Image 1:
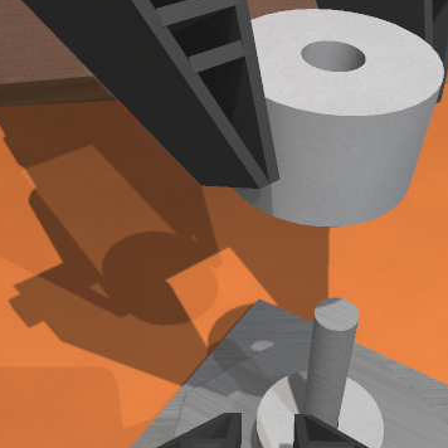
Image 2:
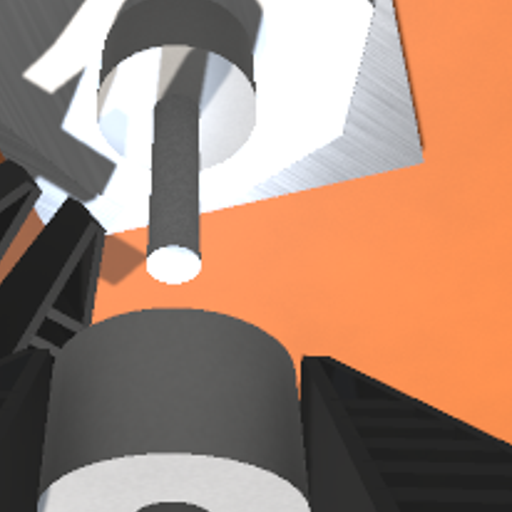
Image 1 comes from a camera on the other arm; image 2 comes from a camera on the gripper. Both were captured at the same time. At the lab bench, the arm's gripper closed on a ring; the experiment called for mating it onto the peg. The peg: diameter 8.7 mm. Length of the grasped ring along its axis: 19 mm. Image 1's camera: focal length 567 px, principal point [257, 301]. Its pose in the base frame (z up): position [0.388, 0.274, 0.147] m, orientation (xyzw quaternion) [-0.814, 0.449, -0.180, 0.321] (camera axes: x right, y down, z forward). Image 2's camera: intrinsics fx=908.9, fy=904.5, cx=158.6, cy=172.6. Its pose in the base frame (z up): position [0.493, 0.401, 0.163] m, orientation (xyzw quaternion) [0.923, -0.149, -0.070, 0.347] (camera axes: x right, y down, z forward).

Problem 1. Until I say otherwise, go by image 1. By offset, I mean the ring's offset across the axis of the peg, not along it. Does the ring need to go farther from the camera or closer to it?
Closer to the camera, by 6.5 mm.
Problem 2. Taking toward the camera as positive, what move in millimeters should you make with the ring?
6.5 mm
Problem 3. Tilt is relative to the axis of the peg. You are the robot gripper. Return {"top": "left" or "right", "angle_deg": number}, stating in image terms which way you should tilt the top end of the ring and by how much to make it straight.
{"top": "left", "angle_deg": 3}
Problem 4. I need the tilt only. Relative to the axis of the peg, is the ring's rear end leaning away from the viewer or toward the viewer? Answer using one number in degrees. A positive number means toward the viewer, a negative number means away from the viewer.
2
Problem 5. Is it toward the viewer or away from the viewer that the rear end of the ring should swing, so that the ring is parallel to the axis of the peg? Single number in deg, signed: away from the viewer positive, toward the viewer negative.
2
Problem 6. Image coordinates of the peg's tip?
[336, 313]
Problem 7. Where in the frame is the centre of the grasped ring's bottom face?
[316, 165]
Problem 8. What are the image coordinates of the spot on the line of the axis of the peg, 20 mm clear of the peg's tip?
[349, 234]
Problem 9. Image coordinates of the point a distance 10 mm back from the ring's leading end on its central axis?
[324, 111]
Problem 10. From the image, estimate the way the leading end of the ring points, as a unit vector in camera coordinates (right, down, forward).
[-0.05, 0.65, 0.76]
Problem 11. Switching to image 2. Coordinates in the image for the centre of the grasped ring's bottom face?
[174, 378]
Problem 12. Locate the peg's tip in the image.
[173, 265]
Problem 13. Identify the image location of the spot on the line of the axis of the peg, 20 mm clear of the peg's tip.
[171, 367]
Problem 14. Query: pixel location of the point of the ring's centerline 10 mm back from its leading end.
[173, 449]
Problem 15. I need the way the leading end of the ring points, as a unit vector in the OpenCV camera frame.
[0.02, -0.71, 0.71]
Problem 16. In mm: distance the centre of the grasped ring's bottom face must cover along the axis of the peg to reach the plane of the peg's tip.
28.6 mm
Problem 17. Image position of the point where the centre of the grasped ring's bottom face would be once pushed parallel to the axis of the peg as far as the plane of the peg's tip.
[176, 222]
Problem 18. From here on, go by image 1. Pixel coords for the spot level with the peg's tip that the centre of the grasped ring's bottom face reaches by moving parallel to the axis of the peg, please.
[305, 286]
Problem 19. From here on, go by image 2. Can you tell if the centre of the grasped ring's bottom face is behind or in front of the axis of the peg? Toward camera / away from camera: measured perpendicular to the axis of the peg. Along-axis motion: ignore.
In front
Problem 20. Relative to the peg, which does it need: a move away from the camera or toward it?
away
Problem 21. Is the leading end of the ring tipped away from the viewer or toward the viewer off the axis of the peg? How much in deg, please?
4 degrees toward
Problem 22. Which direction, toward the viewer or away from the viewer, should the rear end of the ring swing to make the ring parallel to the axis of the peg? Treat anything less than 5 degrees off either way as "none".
none
